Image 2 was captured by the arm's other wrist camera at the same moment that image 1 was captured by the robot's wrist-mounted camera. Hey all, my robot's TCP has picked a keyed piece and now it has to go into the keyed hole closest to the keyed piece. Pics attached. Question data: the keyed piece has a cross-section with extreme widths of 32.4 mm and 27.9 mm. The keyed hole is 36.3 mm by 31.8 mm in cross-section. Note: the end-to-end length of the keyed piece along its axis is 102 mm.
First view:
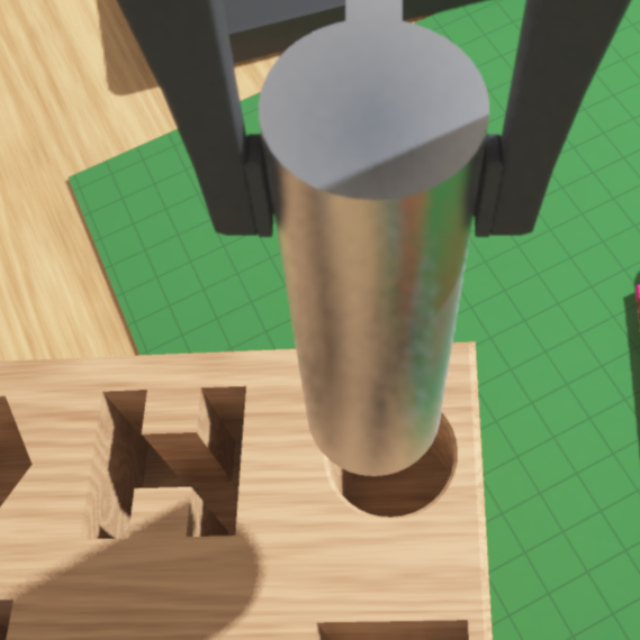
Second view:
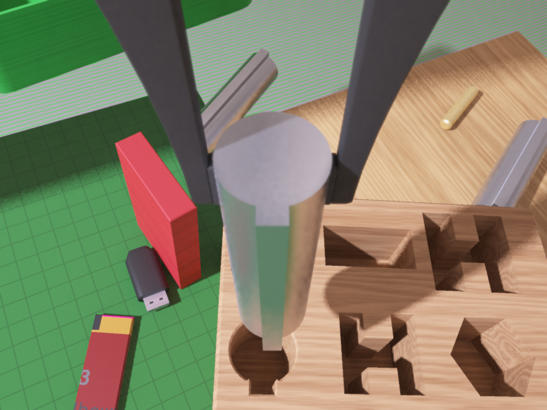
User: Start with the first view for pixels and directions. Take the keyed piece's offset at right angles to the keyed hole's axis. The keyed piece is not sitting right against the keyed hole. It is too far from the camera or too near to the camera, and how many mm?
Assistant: Too near to the camera, by 6.2 mm.

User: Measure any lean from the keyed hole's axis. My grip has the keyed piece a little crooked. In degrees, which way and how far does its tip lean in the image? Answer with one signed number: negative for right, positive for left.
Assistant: 5°

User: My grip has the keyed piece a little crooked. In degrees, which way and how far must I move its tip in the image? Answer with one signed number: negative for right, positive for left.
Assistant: -5°

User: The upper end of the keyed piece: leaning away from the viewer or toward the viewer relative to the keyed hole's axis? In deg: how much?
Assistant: 2 deg toward

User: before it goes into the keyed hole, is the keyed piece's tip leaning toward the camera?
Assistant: no

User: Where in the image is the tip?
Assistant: (373, 410)

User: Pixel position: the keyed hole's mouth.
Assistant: (390, 453)

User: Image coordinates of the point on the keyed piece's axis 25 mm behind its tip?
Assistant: (373, 361)

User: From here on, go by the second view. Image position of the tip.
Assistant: (272, 305)

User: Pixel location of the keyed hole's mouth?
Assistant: (263, 349)

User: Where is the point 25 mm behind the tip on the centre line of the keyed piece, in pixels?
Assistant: (272, 281)

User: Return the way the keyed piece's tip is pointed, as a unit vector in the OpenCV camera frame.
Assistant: [0.00, 0.52, 0.86]

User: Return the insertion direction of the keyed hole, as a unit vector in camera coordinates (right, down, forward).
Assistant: [-0.10, 0.51, 0.85]

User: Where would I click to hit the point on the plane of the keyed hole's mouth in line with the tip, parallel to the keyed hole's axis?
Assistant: (263, 336)

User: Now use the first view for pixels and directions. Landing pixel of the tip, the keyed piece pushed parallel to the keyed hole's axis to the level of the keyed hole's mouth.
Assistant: (391, 477)
